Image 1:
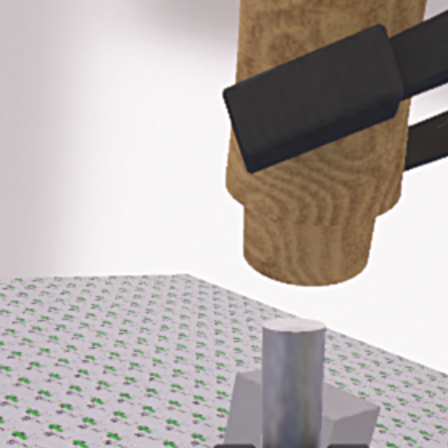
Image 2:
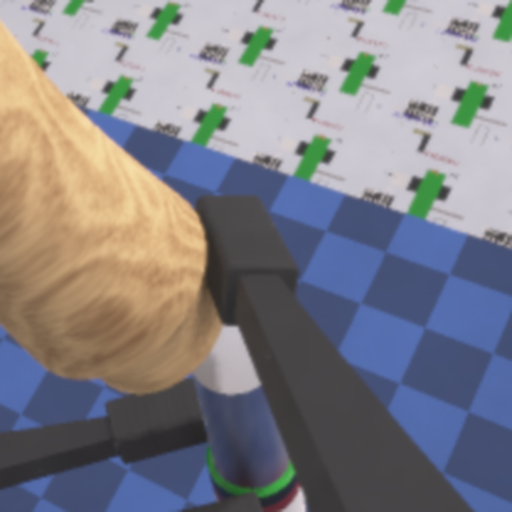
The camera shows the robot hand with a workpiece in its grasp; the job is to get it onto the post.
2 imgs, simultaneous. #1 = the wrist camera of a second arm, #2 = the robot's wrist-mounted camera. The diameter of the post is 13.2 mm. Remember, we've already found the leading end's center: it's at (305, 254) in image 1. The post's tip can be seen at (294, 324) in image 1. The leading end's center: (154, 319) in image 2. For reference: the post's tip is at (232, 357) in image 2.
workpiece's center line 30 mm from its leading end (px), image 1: (324, 72)
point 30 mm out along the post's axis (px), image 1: (298, 164)
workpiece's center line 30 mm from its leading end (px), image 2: (37, 216)
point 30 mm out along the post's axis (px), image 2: (207, 229)
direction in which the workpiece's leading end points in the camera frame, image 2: [0.59, 0.52, 0.62]
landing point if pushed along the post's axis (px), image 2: (170, 378)
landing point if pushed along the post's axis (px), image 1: (302, 335)
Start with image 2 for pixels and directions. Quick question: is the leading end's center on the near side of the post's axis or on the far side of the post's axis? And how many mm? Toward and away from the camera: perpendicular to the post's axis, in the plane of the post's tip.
near side, 1.6 mm
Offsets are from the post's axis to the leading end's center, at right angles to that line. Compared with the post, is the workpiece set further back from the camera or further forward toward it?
Further forward
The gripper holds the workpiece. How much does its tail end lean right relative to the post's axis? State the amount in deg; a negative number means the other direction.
-22
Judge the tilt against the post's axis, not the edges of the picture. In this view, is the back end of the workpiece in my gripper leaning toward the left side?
Yes
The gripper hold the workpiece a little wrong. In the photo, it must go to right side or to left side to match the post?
Right side
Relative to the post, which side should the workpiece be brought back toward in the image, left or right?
Right
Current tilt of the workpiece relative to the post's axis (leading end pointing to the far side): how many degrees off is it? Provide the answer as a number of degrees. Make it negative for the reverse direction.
4
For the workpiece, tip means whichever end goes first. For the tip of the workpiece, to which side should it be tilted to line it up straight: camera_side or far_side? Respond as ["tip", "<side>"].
["tip", "camera_side"]
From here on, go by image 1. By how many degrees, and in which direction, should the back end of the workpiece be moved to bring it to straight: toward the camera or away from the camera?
22°, away from the camera
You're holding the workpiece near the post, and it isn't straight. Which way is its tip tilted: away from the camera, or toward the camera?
away
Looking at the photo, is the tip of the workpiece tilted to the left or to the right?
To the left.
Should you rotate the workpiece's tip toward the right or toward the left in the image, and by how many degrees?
Toward the right, 4°
